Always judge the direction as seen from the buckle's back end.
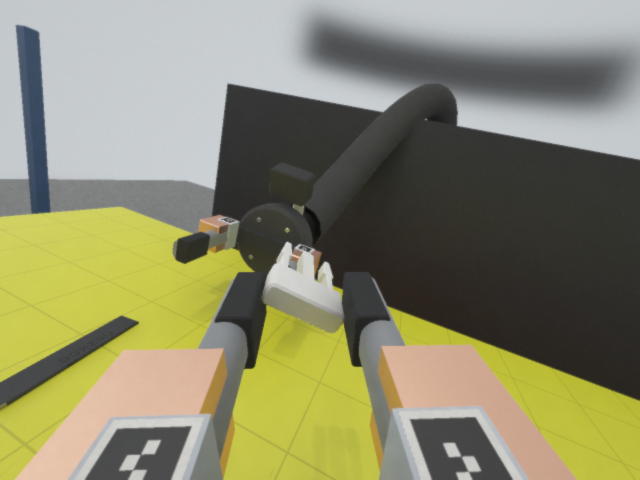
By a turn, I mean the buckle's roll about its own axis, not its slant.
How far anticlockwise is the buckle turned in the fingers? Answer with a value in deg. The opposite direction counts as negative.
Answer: -29
